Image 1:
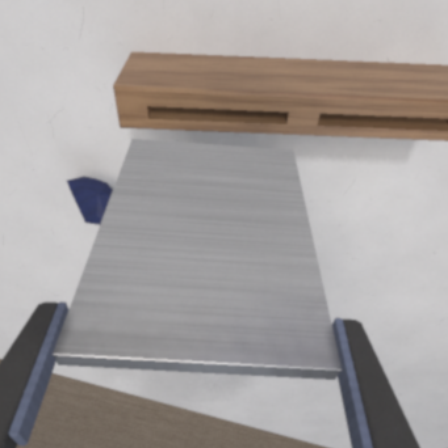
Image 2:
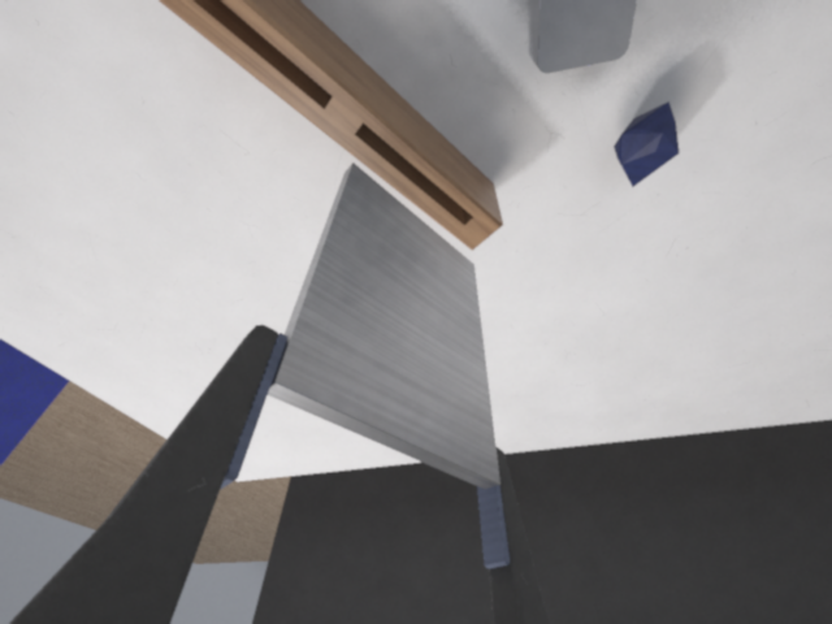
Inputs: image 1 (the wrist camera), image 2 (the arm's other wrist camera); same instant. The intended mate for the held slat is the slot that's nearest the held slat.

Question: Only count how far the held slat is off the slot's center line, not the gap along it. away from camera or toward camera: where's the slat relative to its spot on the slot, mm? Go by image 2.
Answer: away from camera, 2.0 mm
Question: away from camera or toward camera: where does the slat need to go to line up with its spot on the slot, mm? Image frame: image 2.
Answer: toward camera, 2.0 mm
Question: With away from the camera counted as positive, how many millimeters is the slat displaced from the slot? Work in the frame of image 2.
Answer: 2.0 mm
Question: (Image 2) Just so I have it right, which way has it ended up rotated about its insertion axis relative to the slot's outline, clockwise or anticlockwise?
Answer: Clockwise
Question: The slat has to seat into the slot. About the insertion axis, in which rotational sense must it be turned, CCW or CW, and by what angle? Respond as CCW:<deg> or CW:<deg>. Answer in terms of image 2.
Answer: CCW:2
